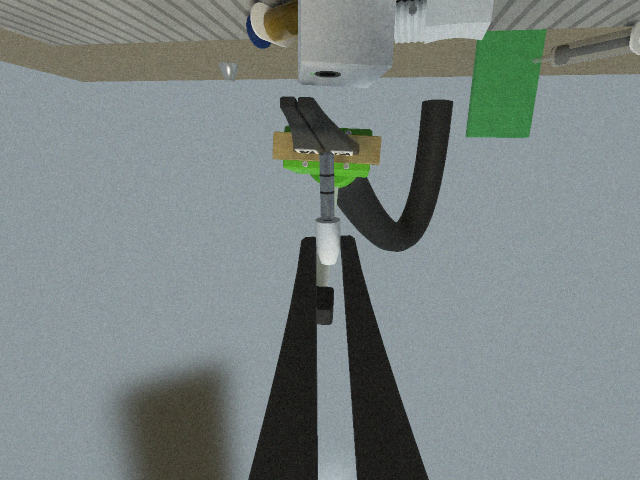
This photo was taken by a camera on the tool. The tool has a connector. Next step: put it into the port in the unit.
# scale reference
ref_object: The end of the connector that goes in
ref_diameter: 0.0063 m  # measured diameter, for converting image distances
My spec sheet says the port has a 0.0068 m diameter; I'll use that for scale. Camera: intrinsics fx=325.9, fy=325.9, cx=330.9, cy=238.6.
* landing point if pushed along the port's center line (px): (327, 74)
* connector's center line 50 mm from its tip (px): (328, 260)
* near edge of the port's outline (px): (327, 72)
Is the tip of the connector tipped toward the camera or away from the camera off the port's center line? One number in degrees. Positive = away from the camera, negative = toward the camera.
-6
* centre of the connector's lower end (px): (326, 151)
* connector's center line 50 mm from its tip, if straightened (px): (324, 264)
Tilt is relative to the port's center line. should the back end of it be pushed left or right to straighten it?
left
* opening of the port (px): (327, 74)
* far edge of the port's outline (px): (327, 76)
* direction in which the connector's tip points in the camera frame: [-0.01, -0.94, -0.35]
